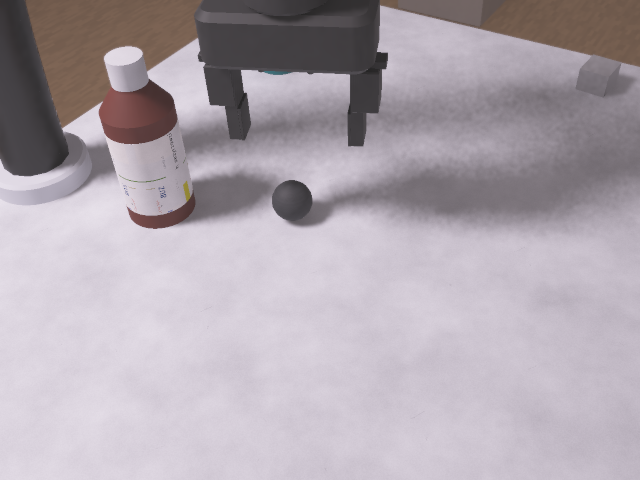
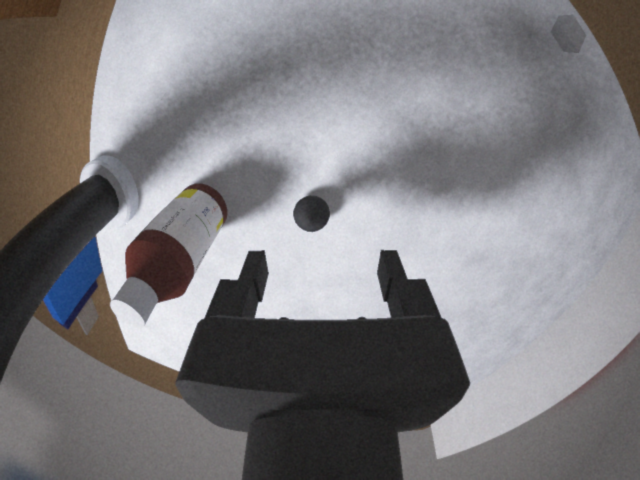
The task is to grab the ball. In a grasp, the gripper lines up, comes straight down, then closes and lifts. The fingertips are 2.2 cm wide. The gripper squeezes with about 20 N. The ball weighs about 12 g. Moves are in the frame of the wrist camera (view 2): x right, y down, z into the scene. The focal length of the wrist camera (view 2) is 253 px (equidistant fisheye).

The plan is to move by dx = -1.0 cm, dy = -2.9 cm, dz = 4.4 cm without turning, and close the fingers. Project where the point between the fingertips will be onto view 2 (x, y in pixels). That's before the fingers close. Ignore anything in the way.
(311, 224)

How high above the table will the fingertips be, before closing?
3.1 cm

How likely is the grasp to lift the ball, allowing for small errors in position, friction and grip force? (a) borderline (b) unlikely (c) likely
b

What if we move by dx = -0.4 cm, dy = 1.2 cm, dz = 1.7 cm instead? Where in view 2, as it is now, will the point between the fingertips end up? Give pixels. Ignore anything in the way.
(317, 275)

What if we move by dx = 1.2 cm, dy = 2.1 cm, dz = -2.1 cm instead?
(341, 298)

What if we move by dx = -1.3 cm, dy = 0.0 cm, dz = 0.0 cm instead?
(304, 262)

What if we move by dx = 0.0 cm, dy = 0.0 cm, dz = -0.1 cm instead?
(322, 262)
